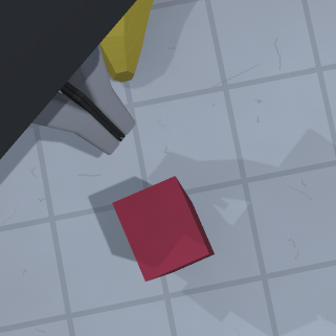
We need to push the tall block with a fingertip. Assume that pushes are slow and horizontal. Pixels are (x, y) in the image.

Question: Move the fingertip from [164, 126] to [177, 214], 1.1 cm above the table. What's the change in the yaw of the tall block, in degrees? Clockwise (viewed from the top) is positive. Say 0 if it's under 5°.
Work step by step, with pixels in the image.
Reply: In the image, it goes mostly down.
The center of mass is at [173, 233]. Projected to the push's height, it's at [180, 236].
The push's line passes through the center of mass.
Pushing down, through the center of mass, slides it with almost no turn.
Answer: 0
